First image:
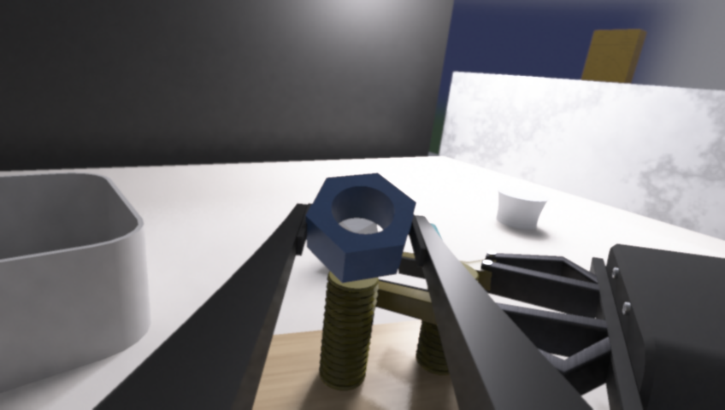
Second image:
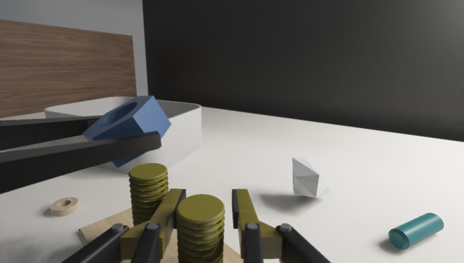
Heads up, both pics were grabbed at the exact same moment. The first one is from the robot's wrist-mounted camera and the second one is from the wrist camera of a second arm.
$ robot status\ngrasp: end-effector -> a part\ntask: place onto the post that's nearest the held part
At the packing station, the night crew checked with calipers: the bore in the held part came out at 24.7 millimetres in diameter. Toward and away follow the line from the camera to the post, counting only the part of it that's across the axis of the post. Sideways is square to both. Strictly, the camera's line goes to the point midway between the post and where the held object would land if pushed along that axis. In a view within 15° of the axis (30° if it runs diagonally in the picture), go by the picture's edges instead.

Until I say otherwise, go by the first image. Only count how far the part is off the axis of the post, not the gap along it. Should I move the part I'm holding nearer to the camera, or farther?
I should move it farther.
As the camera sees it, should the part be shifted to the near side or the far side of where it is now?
the far side
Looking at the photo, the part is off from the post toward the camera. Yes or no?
Yes
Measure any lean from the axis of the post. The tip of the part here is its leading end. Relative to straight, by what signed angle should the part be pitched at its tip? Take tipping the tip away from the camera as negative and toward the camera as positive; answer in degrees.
+29°
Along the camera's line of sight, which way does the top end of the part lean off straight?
Toward the camera
